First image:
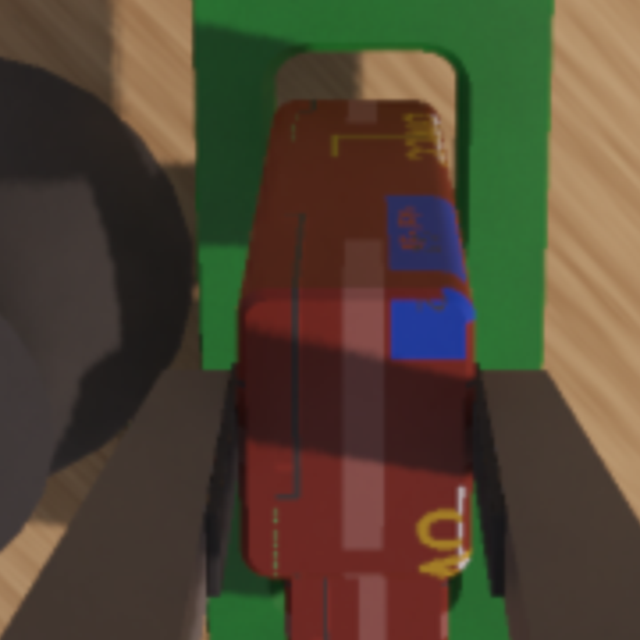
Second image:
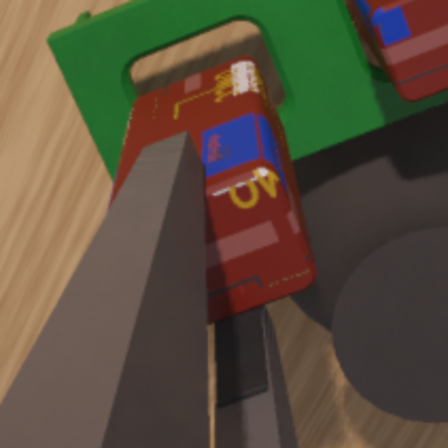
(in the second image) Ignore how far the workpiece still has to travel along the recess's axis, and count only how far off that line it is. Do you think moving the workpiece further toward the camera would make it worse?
No
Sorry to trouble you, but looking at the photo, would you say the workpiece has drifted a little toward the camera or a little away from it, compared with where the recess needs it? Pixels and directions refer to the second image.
away
